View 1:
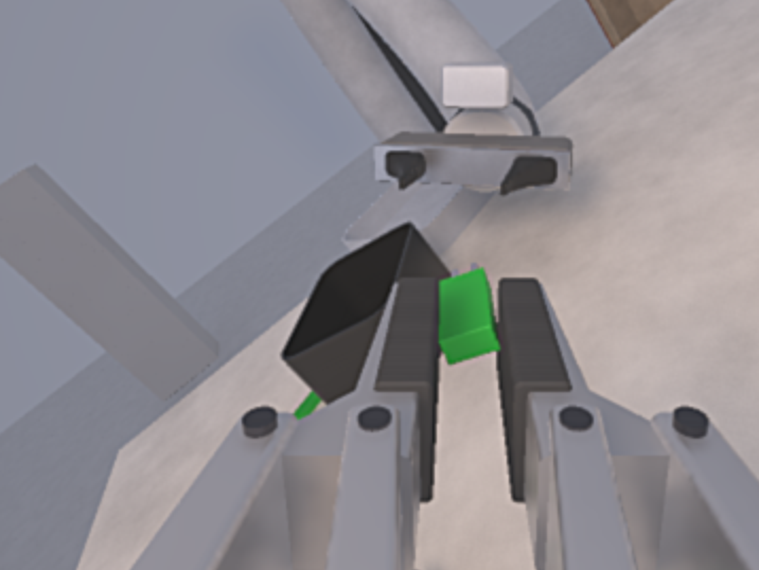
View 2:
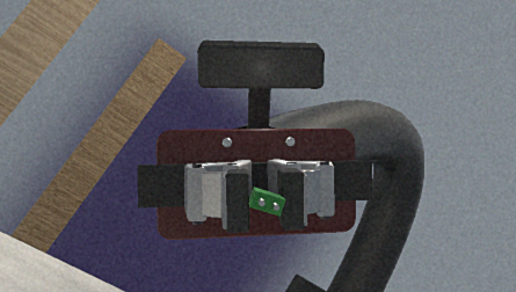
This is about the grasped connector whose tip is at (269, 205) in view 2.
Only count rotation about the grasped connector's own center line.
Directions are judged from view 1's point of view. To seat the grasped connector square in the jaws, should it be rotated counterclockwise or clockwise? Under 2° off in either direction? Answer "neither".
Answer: clockwise
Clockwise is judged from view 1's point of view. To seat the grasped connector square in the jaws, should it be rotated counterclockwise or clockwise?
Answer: clockwise
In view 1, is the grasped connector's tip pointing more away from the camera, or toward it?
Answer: away
